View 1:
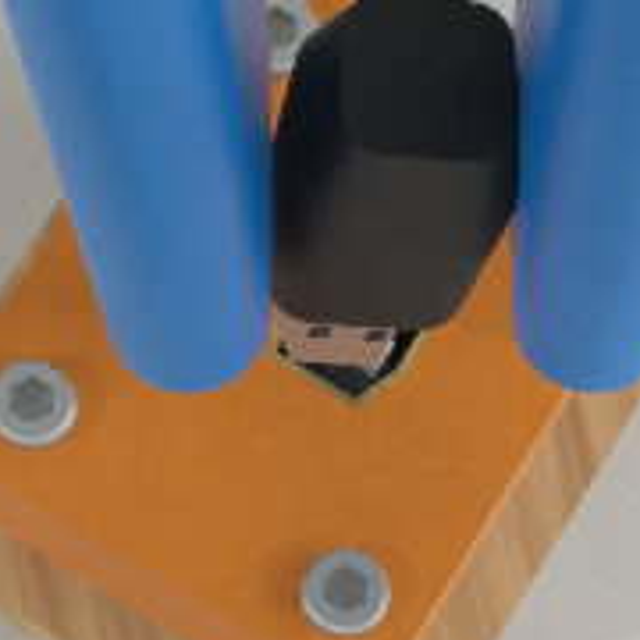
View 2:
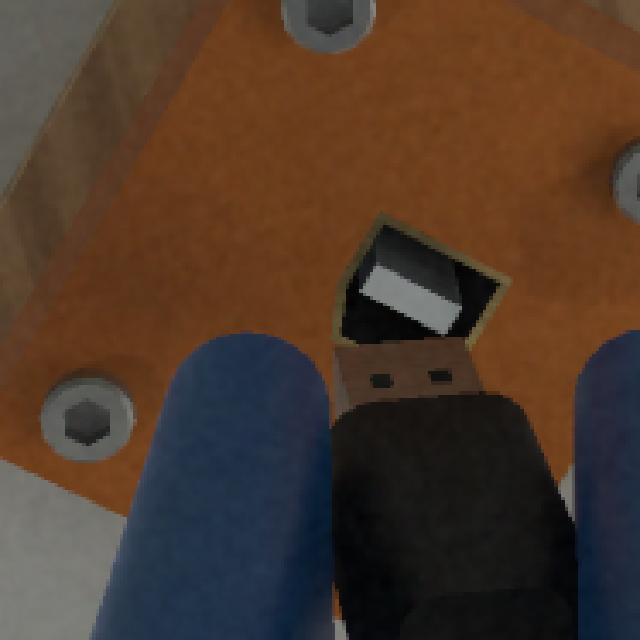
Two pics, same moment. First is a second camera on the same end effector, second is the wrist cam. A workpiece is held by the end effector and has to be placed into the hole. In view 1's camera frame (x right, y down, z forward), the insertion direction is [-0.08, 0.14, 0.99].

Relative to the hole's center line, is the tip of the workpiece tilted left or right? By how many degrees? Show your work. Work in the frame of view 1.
Tip at [334, 309]
30 mm back along its center line: [421, 96]
If it were straight, that would be at [369, 78]
The difference has a component of 54.0 px right
At about 20.04 px/mm, that's 54.0 / 20.04 = 2.7 mm
Its tail end leans asin(2.7 / 30) = 5° that way, so its tip points left
=> 5° left
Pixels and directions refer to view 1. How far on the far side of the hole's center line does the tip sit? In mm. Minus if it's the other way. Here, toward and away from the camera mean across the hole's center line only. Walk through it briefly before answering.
View 1: tip at [334, 309], hole at [346, 327]
View 2: tip at [398, 394], hole at [411, 304]
Let g be the gap along the axis, d the offset away from view 1's camera, and s the offset to the right in view 1
s ≈ -1.0 mm
In view 1 it looks 1.0 mm out along the axis: 0.37 g + 0.93 d + 0.01 s = 1.0
In view 2 it looks 5.3 mm out along the axis: 0.38 g - 0.89 d + 0.25 s = 5.3
Solving: g = 8.9 mm, d = -2.4 mm
=> -2.4
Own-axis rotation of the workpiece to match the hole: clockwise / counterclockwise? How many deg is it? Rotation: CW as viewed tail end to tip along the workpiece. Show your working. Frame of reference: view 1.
Across its tip, its midline runs from [271, 305] to [396, 313]
Matched to the hole, that would run from [281, 275] to [387, 344]
So it's rolled about 31° counterclockwise
=> 31° clockwise
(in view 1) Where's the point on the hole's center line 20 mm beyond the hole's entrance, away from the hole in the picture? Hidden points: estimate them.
[368, 199]
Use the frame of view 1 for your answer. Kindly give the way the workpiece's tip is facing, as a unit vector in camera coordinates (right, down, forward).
[-0.17, 0.11, 0.98]
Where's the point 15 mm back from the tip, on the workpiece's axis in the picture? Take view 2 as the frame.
[435, 507]
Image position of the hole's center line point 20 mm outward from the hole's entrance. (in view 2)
[431, 435]
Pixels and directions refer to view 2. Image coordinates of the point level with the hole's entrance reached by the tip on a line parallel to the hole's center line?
[391, 338]
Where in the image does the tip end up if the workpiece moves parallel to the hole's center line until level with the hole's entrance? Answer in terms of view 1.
[326, 360]
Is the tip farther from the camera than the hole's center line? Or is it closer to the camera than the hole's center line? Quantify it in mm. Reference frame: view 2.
2.2 mm farther
